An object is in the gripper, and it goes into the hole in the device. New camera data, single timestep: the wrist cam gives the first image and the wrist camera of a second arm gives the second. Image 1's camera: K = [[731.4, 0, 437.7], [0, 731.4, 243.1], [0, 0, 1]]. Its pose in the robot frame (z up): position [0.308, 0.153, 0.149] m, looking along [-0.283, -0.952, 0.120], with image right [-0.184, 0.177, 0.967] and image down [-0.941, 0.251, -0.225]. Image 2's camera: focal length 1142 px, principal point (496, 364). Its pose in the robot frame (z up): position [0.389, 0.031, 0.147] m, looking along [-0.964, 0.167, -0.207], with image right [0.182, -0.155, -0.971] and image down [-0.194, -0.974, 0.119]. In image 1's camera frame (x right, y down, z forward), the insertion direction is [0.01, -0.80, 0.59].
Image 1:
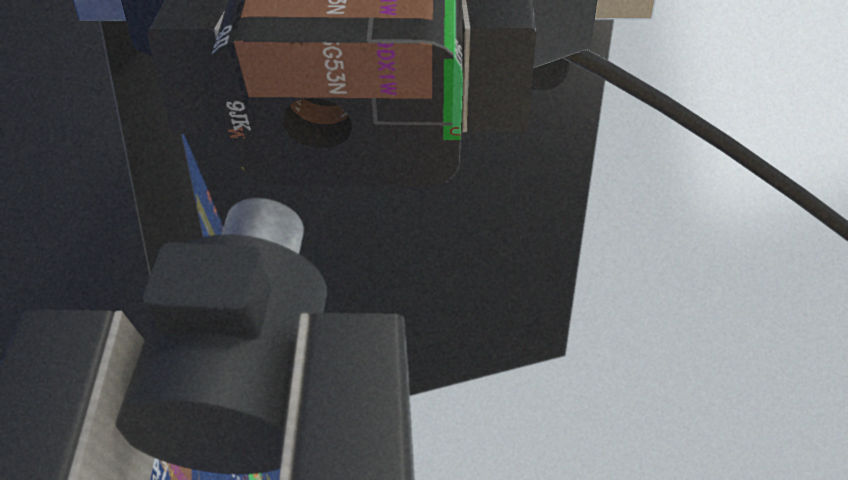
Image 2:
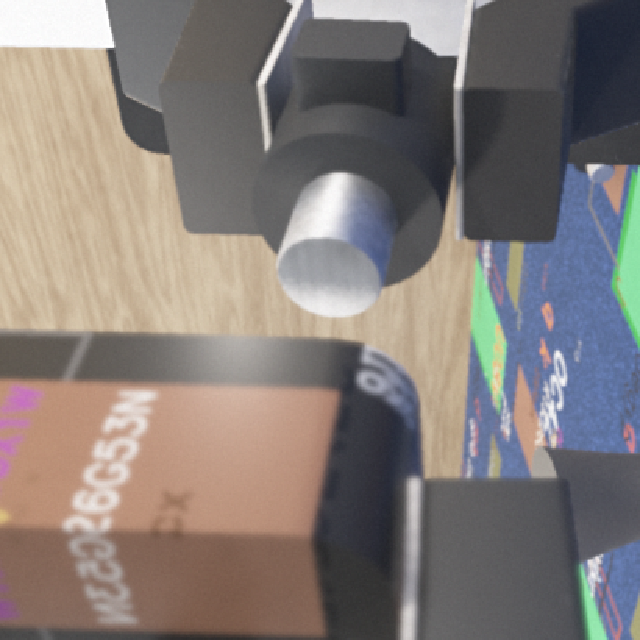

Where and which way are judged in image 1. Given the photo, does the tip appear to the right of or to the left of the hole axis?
Left
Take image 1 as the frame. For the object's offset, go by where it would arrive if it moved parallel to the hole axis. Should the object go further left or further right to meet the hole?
right
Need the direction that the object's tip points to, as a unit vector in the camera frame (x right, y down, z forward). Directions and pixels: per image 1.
[0.06, -0.78, 0.62]
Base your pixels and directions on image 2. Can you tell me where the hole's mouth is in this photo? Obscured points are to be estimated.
(246, 482)
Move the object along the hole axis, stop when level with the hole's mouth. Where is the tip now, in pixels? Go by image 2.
(288, 451)
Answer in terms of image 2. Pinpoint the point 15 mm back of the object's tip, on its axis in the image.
(356, 184)
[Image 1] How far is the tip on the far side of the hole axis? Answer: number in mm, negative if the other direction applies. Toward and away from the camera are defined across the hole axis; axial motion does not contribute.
-3
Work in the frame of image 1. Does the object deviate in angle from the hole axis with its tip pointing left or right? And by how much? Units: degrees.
3.0° right
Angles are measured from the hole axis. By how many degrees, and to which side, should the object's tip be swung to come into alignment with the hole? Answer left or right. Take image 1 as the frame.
3.0 degrees, left
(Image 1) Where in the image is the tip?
(266, 222)
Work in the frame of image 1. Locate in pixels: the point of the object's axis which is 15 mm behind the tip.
(240, 319)
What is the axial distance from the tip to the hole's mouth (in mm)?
22
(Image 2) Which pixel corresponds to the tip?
(329, 278)
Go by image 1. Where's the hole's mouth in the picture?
(317, 124)
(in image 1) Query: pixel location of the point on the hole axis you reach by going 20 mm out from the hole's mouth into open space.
(300, 228)
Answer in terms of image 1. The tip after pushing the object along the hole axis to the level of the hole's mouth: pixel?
(288, 105)
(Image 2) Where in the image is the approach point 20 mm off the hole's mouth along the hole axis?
(289, 321)
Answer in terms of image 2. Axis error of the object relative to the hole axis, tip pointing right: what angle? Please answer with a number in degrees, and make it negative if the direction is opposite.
-2.0
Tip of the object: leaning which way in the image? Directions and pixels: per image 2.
Left
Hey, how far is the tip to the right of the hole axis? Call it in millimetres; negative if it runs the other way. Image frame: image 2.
3
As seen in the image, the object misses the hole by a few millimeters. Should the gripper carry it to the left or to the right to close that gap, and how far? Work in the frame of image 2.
To the left, 3 mm
